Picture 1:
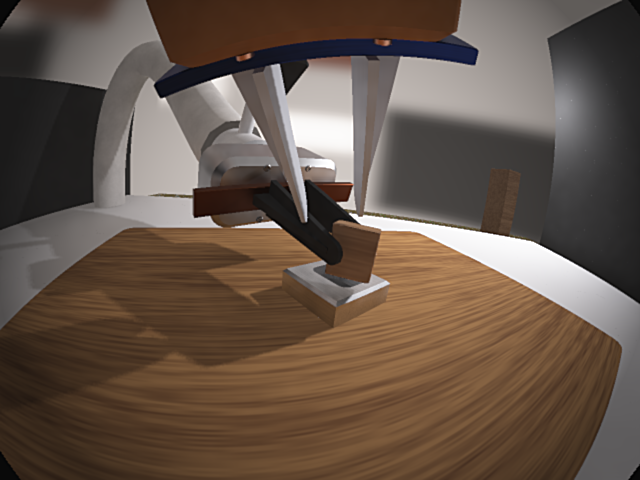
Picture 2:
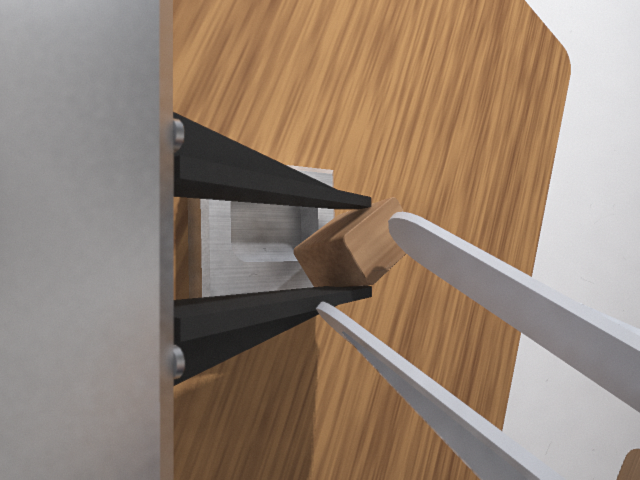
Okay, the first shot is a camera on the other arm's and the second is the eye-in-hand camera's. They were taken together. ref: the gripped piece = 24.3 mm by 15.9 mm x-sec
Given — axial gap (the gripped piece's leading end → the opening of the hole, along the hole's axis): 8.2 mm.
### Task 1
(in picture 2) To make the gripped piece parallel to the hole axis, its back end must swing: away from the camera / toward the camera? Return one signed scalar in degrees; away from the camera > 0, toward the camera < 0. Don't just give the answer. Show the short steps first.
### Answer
If it were straight, the gripped piece would be seen about 34° from end-on
It's seen about 35° from end-on
Its back end leans 35 - 34 = 1° away from the camera, so its leading end points toward the camera
=> -1
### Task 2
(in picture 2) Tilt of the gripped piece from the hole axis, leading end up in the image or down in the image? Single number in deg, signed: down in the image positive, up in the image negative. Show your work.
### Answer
Leading end at [329, 251]
20 mm back along its center line: [367, 242]
If it were straight, that would be at [367, 248]
The difference has a component of 5.4 px up in the image
At about 3.42 px/mm, that's 5.4 / 3.42 = 1.6 mm
Its back end leans asin(1.6 / 20) = 5° that way, so its leading end points down in the image
=> 5
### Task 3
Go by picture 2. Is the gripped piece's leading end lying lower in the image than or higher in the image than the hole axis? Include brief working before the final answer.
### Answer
Leading end at [329, 251], hole at [277, 225]
Gap along the axis ≈ 8.2 mm
Pushed straight in, it lands at [315, 252]
Its miss has a component of 31.8 px down in the image
Scale that way ≈ 2.96 px/mm
Offset = 31.8 / 2.96 = 10.7 mm
=> Lower
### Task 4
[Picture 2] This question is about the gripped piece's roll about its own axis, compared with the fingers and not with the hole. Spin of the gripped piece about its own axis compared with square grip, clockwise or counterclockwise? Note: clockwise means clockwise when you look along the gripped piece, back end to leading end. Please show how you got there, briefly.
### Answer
Across its leading end, its midline runs from [317, 230] to [341, 271]
Square in the fingers, that would run from [327, 227] to [331, 275]
So it's rolled about 32° counterclockwise
=> Counterclockwise
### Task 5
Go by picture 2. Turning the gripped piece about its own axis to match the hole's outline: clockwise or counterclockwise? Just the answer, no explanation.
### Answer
Clockwise
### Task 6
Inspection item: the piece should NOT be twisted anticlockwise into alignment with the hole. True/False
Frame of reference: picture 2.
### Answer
True
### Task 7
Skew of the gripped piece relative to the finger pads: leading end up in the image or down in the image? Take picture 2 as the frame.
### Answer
Down
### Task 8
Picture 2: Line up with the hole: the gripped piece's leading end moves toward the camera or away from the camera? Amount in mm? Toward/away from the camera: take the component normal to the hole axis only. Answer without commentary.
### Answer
Toward, 13.6 mm
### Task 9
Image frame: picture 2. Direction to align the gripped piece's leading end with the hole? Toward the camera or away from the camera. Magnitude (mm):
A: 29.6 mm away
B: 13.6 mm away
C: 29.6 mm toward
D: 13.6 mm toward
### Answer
D
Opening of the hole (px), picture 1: [339, 274]
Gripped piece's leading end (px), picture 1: [348, 274]
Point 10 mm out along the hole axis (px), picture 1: [341, 259]
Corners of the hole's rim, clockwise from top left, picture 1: [309, 268], [335, 262], [371, 279], [345, 289]
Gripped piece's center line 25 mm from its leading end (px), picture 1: [357, 230]
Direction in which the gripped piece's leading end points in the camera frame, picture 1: [-0.16, 0.96, 0.24]
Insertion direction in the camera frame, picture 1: [-0.10, 0.95, 0.29]
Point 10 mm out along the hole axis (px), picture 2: [292, 222]
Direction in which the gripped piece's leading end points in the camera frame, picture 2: [-0.54, 0.14, 0.83]
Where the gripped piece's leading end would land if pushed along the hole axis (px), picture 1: [346, 287]
